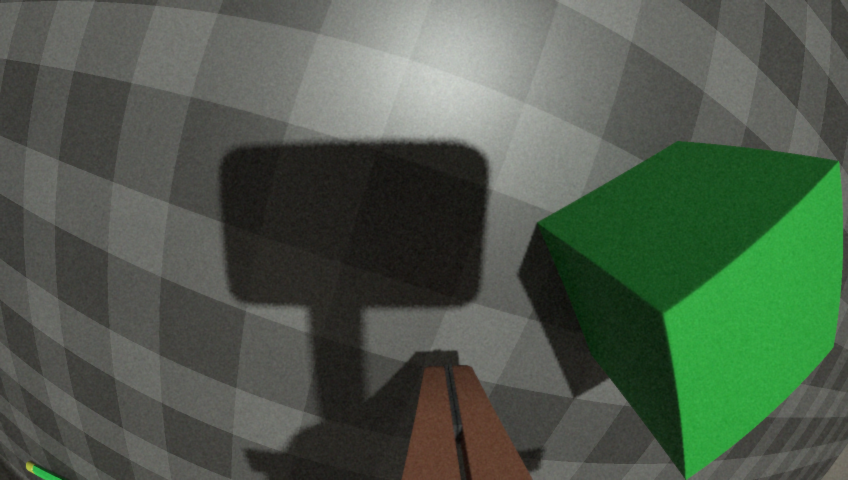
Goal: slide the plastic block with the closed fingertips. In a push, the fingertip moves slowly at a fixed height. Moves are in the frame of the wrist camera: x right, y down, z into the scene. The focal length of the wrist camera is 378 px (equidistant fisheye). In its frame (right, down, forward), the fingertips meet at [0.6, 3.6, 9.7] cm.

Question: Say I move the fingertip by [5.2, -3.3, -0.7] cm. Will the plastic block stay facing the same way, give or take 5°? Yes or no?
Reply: No

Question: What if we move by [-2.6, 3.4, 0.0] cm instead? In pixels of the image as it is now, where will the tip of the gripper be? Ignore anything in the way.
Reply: [358, 473]

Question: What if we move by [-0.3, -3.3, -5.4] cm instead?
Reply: [453, 259]
